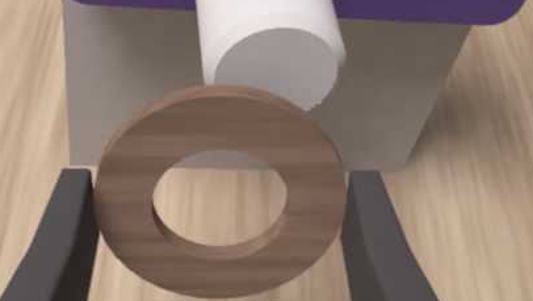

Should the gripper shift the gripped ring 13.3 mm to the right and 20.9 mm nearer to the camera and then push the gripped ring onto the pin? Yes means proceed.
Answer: No. Tilt the gripped ring's tail end 16° further from the camera, pivoting on its leading end. Then make that move, and slide it straight on.

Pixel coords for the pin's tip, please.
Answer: (275, 77)

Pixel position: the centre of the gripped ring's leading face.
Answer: (219, 194)

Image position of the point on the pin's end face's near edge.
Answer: (272, 28)

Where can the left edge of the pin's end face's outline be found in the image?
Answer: (214, 85)

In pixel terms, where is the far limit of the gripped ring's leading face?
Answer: (234, 283)

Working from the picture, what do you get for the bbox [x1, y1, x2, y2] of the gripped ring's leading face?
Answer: [95, 84, 343, 284]

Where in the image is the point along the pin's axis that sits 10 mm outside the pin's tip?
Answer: (283, 117)

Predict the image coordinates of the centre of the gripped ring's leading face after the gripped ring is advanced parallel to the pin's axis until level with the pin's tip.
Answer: (216, 162)
